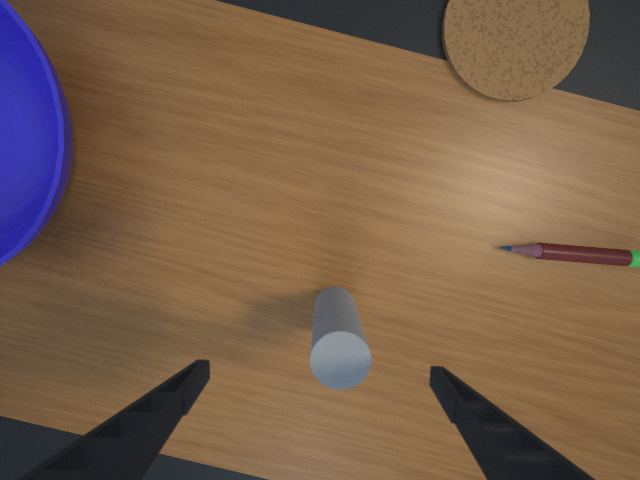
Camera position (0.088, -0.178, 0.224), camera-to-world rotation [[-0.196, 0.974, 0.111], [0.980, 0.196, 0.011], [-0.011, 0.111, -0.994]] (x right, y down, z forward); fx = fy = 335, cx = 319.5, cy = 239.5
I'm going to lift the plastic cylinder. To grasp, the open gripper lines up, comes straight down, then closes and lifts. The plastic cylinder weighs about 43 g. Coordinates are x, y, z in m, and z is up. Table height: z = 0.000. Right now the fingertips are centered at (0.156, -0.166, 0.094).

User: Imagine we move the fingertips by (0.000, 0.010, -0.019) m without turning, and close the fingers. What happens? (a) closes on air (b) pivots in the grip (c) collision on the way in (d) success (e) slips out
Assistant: d
